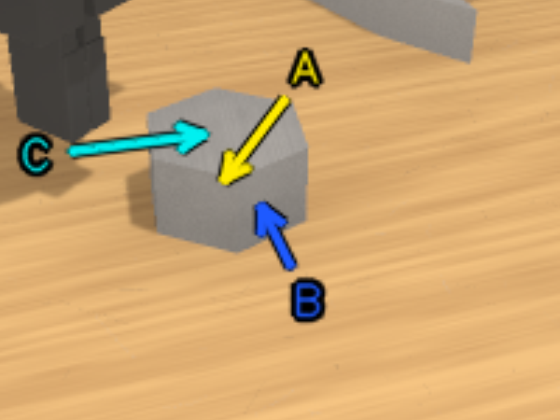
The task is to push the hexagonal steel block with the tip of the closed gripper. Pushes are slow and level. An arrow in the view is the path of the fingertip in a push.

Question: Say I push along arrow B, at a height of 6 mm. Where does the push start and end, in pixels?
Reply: From [290, 265] to [261, 207]

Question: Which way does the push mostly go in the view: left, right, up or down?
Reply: up

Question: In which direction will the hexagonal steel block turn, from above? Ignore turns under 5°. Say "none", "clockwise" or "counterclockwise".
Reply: counterclockwise
